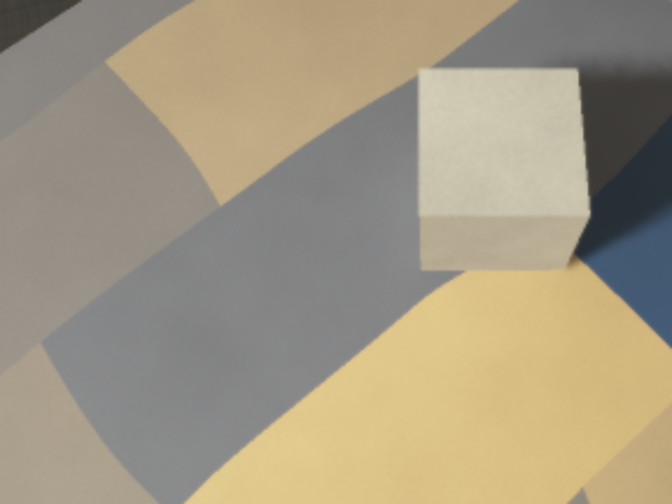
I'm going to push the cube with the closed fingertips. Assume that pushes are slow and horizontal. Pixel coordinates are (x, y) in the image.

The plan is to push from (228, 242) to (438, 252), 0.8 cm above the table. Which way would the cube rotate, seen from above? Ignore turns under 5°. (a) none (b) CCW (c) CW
b
